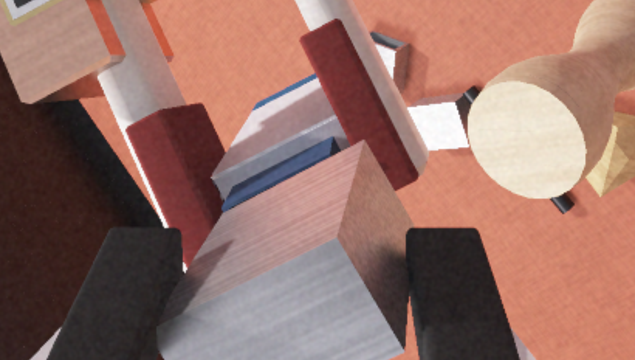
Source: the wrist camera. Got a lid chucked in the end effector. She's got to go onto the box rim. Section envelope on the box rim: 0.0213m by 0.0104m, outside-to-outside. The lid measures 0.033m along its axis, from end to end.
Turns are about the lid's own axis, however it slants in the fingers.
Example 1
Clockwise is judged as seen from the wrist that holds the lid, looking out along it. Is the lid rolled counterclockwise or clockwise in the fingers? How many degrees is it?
30 degrees counterclockwise
